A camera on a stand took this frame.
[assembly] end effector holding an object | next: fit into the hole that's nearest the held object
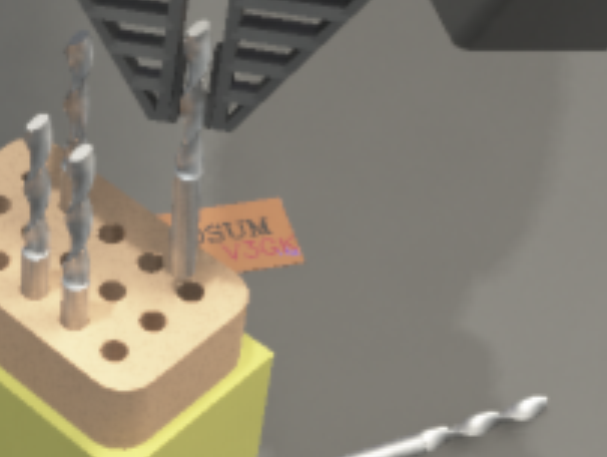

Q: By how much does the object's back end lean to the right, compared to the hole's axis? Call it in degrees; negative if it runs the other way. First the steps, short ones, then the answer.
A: Bottom at (181, 271)
50 mm back along its center line: (191, 128)
If it were straight, that would be at (195, 134)
The difference has a component of 4.3 px to the left
At about 4.09 px/mm, that's 4.3 / 4.09 = 1.1 mm
Its back end leans asin(1.1 / 50) = 1° that way, so its bottom points to the right
Final answer: -1
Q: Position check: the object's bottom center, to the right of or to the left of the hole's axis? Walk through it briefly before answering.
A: Bottom at (181, 271), hole at (190, 291)
Gap along the axis ≈ 6.7 mm
Pushed straight in, it lands at (179, 288)
Its miss has a component of 10.8 px to the left
Scale that way ≈ 3.78 px/mm
Offset = 10.8 / 3.78 = 2.9 mm
Final answer: left
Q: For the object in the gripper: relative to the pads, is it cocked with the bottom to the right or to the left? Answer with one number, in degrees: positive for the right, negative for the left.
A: 1
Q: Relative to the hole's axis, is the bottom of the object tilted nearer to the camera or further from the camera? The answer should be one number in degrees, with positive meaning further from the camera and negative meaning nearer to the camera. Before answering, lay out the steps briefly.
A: If it were straight, the object would be seen about 42° from end-on
It's seen about 44° from end-on
Its back end leans 44 - 42 = 2° further from the camera, so its bottom points nearer to the camera
Final answer: -2
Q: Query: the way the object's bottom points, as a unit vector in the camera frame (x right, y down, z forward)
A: [-0.01, 0.69, 0.72]
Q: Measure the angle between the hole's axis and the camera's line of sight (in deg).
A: 42°
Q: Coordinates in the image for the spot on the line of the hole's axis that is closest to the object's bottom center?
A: (192, 274)
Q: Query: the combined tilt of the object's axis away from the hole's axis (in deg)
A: 2°
